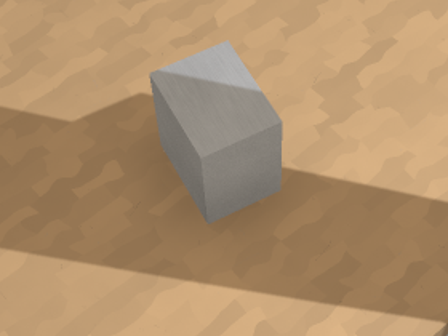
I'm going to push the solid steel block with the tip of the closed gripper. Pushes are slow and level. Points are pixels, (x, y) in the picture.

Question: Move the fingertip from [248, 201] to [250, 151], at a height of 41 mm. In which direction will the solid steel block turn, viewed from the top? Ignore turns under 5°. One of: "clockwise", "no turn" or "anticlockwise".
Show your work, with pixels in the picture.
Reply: In the picture, it goes mostly up.
The center of mass is at [217, 134].
The push's line passes right of the center of mass.
Pushing up, right of the center of mass, turns it counterclockwise.
Answer: anticlockwise
